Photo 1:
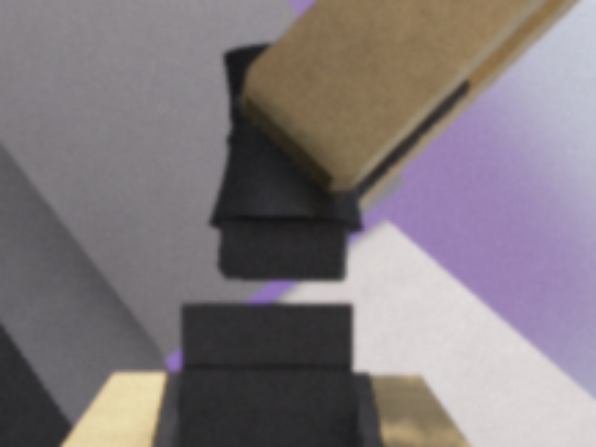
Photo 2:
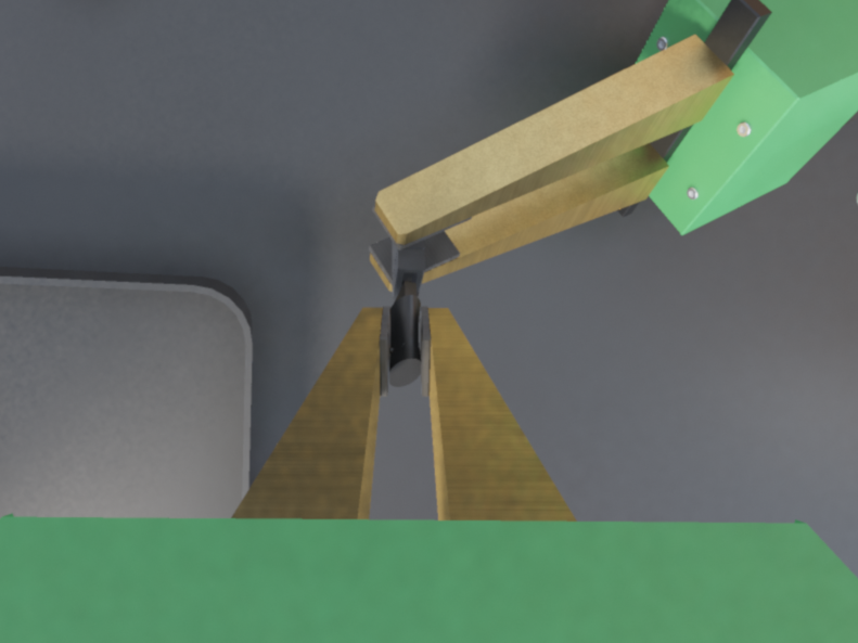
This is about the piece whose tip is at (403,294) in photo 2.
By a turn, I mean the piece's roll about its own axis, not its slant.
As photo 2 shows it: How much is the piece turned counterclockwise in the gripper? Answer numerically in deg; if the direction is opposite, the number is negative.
-16
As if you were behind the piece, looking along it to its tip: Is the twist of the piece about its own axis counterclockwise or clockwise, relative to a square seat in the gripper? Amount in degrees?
16 deg clockwise
